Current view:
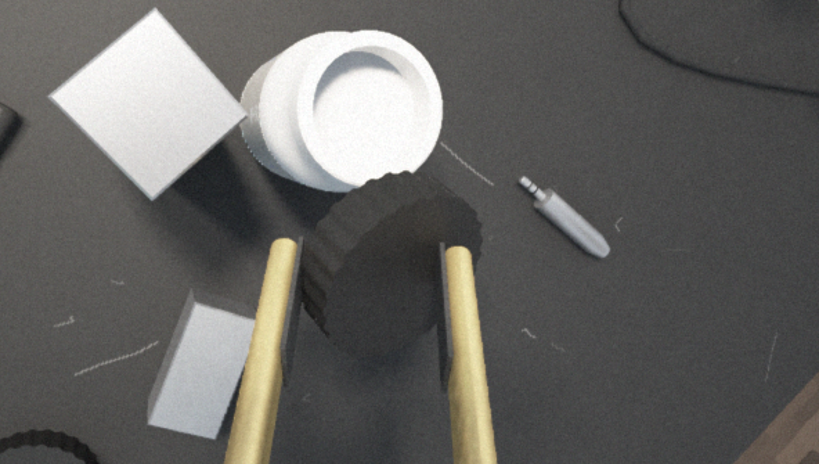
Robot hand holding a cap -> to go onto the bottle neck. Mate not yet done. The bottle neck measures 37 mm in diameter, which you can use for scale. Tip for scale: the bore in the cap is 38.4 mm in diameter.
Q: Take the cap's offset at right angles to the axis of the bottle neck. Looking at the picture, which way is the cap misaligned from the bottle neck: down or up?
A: Down
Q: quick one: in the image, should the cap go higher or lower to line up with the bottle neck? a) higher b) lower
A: a
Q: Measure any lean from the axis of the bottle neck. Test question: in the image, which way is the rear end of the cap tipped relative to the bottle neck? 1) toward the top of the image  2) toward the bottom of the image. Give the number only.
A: 2
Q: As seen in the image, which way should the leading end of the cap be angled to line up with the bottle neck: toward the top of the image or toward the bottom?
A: bottom
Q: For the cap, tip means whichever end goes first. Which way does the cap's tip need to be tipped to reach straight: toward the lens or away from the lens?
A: Away from the lens, by 23°.
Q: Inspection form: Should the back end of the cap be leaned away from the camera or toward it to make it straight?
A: The back end should be leaned 23° toward the camera.
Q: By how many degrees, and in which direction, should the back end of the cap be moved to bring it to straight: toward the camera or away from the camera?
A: 23°, toward the camera
